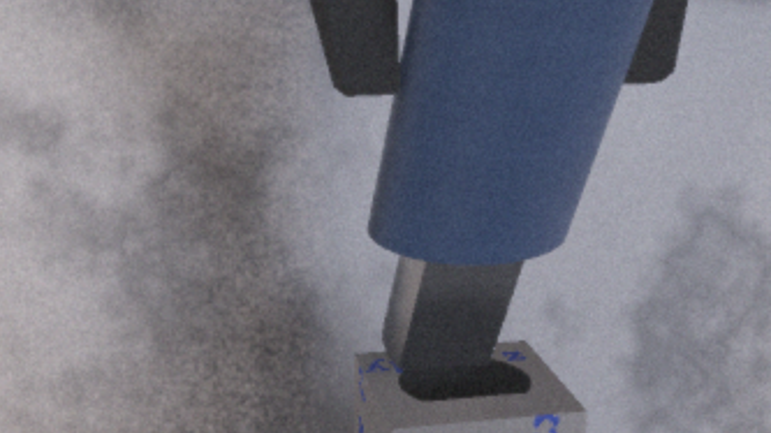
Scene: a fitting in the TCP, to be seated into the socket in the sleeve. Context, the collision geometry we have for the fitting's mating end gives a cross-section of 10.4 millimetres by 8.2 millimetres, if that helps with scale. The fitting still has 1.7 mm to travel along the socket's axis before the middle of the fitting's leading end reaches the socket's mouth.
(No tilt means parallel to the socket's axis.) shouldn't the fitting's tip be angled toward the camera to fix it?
yes
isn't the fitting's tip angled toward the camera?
no
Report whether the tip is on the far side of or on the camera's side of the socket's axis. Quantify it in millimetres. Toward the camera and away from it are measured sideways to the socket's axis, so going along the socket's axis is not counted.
far side, 4.6 mm
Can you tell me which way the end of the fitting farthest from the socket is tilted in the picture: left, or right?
Right
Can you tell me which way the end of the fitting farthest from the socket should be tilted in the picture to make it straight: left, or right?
Left
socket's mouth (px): (464, 380)
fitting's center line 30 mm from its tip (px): (510, 85)
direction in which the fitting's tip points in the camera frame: [-0.20, 0.66, 0.72]
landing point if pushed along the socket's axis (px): (436, 360)
